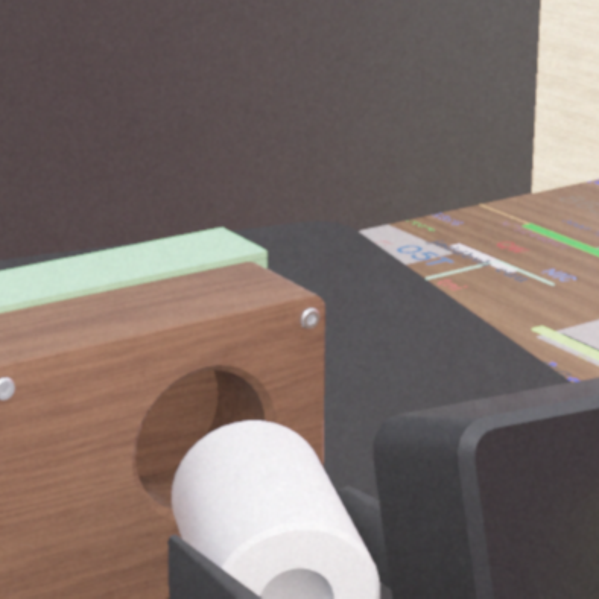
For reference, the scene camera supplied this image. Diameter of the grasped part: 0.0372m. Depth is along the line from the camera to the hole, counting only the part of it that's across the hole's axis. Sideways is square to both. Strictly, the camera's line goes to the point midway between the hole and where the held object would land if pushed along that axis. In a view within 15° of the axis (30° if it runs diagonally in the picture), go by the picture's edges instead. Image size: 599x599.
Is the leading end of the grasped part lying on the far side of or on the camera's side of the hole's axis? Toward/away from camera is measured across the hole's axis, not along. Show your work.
Leading end at [247, 492], hole at [205, 444]
Gap along the axis ≈ 17.4 mm
Pushed straight in, it lands at [210, 464]
Its miss has a component of 16.2 px away from the camera
Scale that way ≈ 3.15 px/mm
Offset = 16.2 / 3.15 = 5.1 mm
Answer: Far side
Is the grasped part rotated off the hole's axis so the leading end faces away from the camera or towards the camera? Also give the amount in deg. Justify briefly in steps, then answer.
Leading end at [247, 492]
50 mm back along its center line: [293, 596]
If it were straight, that would be at [368, 581]
The difference has a component of 42.6 px towards the camera
At about 3.37 px/mm, that's 42.6 / 3.37 = 12.6 mm
Its tail end leans asin(12.6 / 50) = 15° that way, so its leading end points away from the camera
Answer: Away, 15 deg
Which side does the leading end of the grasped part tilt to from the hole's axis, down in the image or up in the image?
Up
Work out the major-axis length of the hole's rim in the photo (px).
151 px
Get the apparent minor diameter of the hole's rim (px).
118 px
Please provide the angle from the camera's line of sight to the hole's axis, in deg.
39 deg
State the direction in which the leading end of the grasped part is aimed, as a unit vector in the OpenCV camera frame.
[-0.15, -0.31, 0.94]
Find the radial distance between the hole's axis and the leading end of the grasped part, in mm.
6.1 mm
